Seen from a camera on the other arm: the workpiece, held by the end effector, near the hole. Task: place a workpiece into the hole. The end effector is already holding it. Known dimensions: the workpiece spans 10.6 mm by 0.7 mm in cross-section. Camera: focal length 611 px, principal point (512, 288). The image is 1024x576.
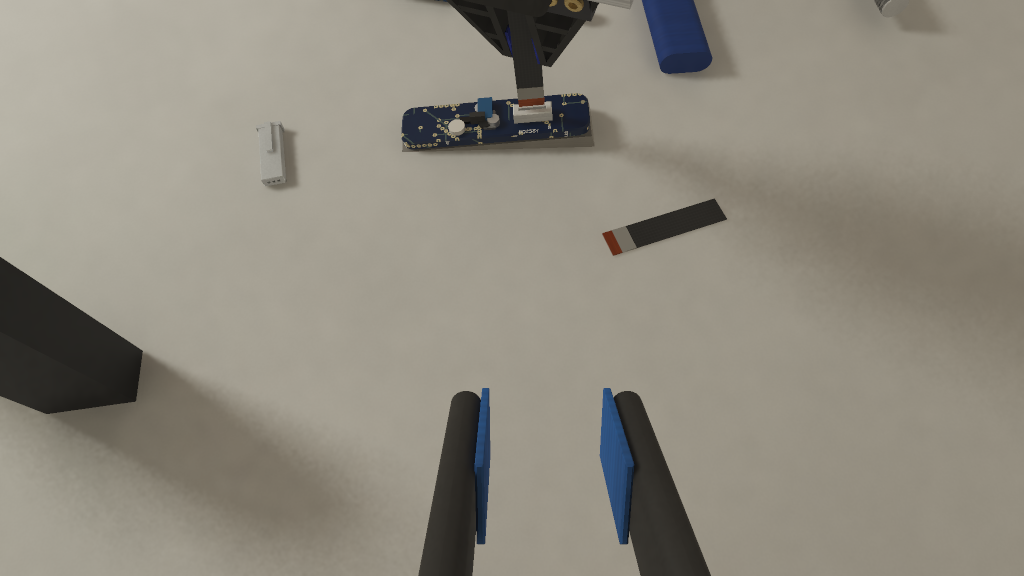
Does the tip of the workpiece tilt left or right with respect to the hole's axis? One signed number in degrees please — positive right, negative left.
0.4
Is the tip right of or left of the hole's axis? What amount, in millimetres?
left, 0.1 mm
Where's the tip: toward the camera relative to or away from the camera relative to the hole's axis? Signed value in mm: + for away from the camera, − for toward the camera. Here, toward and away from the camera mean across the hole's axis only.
0.1
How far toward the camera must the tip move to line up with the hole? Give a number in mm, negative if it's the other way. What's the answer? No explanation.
0.1
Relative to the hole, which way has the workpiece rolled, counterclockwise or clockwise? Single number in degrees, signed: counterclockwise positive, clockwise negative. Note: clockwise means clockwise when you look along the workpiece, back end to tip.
0.0
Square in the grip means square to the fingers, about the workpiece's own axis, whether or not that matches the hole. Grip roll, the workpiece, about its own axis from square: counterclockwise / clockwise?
counterclockwise
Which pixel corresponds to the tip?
(531, 105)
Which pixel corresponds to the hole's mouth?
(532, 107)
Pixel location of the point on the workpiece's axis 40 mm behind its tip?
(523, 24)
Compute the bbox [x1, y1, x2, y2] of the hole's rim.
[518, 105, 545, 110]
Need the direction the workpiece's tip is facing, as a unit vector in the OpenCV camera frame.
[0.10, 0.45, 0.89]
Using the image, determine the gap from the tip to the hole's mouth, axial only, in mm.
1.5 mm
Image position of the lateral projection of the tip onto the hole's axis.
(532, 105)
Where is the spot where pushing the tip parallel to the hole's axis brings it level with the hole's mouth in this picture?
(532, 107)
